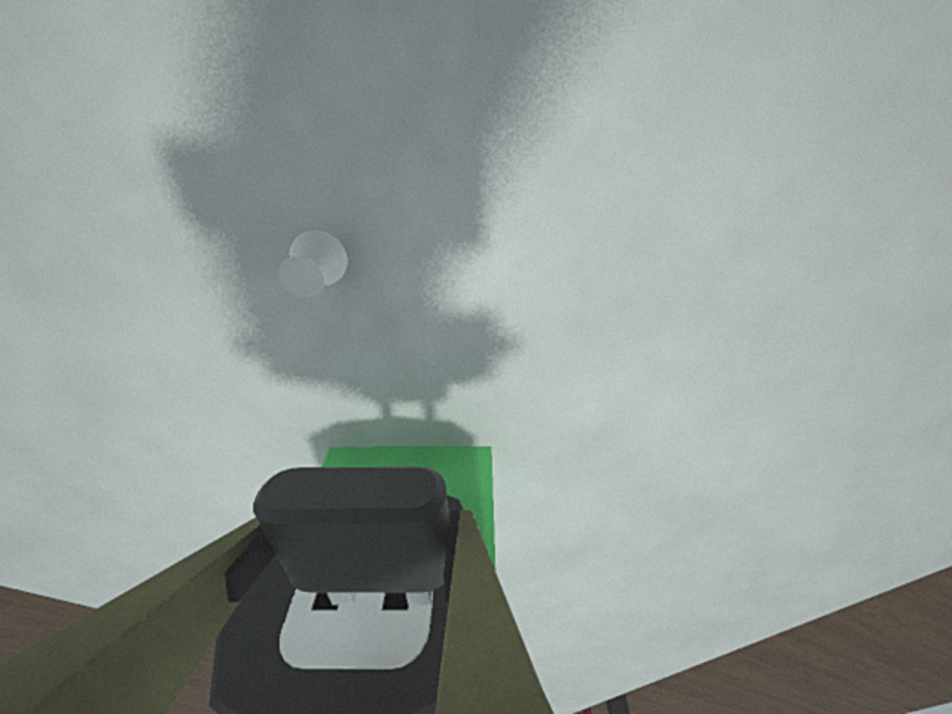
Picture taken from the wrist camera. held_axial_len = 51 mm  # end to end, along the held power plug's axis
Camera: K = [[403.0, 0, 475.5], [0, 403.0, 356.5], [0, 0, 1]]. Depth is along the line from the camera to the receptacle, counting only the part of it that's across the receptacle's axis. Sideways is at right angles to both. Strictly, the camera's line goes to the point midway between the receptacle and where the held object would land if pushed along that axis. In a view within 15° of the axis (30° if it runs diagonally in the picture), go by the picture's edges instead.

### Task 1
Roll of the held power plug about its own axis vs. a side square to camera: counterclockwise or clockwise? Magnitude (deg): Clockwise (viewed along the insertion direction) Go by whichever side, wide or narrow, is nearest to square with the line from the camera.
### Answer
27.4° clockwise
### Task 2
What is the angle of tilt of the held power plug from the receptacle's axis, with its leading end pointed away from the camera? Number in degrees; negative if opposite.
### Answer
-0.2
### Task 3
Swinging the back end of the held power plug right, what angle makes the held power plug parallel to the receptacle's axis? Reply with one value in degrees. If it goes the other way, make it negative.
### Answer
-0.1
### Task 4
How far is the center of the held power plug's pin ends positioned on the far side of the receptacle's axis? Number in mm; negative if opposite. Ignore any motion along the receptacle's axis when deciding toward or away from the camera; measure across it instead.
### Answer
-8
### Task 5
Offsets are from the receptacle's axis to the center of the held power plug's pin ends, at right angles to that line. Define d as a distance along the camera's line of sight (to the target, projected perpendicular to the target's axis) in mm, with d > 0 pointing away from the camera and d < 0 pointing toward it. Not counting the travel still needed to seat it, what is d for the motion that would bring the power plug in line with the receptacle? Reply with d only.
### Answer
8
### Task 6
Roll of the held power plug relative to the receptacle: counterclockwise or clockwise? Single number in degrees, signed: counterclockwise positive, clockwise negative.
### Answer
0.0
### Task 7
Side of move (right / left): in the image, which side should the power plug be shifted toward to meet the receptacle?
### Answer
Left
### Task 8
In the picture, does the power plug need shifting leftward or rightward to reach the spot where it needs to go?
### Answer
It needs shifting leftward.
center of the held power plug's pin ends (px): (382, 597)
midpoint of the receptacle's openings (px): (361, 600)
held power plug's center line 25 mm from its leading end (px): (368, 550)
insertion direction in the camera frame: [0.02, 0.82, 0.57]
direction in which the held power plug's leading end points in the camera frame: [0.02, 0.82, 0.56]
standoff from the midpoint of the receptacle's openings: 10 mm
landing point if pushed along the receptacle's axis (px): (387, 613)
